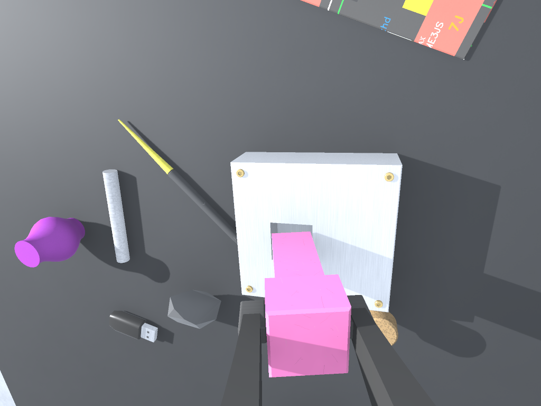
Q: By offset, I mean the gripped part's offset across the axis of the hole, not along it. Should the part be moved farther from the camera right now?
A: No
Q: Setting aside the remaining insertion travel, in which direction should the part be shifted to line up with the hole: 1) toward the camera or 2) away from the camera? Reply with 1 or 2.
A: 1
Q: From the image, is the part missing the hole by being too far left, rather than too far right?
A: No
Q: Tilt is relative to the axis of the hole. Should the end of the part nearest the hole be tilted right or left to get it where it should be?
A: right
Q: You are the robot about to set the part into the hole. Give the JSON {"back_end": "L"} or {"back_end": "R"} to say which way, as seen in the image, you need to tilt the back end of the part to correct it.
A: {"back_end": "L"}
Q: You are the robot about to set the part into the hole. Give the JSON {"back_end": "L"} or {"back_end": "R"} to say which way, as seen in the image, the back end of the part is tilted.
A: {"back_end": "R"}
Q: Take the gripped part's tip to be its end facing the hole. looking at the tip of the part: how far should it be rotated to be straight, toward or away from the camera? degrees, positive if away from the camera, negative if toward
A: -6°
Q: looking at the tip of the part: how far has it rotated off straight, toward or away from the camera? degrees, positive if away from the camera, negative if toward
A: +6°
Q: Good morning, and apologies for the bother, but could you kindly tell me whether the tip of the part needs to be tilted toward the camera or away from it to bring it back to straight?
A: Toward
